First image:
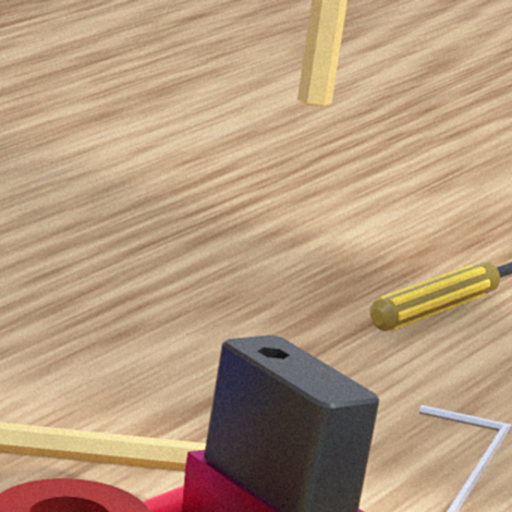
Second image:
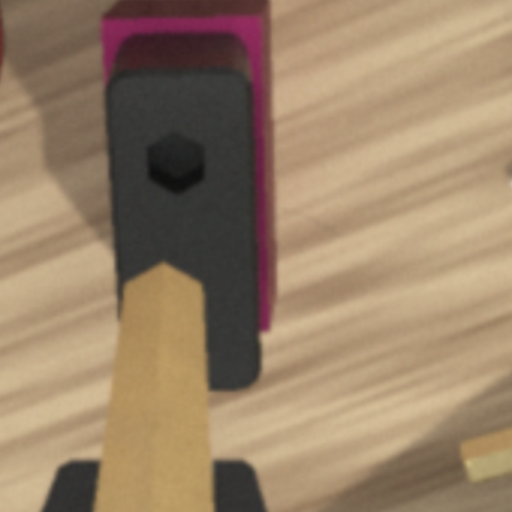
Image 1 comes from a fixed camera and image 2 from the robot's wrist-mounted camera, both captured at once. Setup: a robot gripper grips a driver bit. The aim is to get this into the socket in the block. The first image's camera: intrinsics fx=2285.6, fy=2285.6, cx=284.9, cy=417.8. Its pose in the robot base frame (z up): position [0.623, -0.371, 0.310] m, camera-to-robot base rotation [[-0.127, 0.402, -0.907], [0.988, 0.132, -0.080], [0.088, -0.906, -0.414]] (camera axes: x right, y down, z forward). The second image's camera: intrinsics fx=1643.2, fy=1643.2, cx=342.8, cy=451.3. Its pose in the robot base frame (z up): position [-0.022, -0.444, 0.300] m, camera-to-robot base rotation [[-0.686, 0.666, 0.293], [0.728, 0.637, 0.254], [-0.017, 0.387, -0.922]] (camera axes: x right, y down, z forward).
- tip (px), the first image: [314, 103]
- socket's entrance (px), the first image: [273, 353]
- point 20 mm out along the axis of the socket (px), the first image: [285, 285]
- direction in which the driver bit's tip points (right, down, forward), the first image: [-0.14, 0.94, 0.31]
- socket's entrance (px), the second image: [176, 163]
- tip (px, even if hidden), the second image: [163, 304]
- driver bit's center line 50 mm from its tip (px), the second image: [157, 465]
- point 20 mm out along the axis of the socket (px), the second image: [173, 196]
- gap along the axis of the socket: 71.8 mm
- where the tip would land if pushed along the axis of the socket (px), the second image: [176, 156]
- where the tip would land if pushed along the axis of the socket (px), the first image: [271, 351]
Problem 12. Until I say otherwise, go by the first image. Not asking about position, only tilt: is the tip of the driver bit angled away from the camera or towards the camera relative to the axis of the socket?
towards
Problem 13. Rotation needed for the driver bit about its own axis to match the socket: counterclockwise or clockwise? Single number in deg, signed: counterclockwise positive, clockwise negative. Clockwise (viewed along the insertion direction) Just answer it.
2
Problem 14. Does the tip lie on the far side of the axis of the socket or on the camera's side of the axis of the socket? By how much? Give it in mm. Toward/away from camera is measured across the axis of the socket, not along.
far side, 0.9 mm
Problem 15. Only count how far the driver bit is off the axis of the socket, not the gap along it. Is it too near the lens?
No
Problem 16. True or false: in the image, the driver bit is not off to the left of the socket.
False
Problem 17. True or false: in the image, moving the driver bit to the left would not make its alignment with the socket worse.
False
